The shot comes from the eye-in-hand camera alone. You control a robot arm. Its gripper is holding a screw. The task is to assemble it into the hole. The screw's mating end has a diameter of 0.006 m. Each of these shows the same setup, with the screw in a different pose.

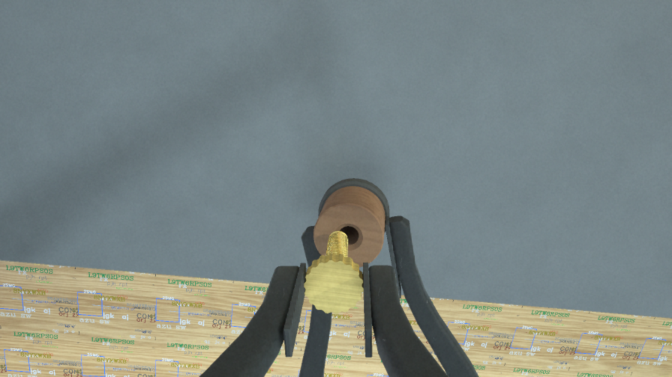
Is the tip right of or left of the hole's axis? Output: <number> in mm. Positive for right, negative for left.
-2.7
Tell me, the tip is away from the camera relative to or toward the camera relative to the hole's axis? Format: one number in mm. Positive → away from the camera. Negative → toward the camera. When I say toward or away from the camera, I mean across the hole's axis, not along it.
0.8
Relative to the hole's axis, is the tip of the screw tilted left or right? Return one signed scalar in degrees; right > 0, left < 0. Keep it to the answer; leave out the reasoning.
-4
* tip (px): [338, 239]

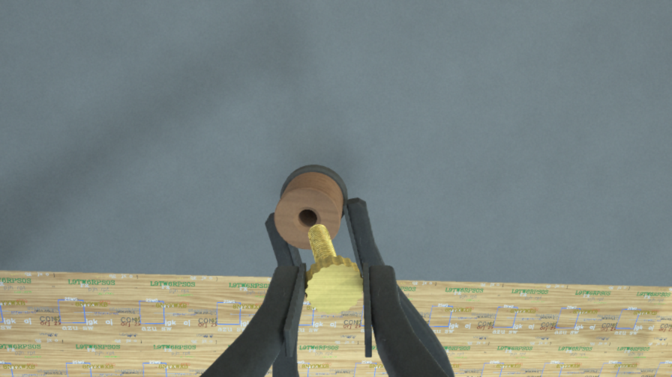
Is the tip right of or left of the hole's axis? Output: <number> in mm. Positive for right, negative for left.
4.3
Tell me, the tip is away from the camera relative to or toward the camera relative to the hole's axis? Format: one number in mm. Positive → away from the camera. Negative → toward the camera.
-1.7
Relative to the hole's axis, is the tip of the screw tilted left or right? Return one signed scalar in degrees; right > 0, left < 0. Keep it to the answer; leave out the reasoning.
-15
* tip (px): [317, 232]
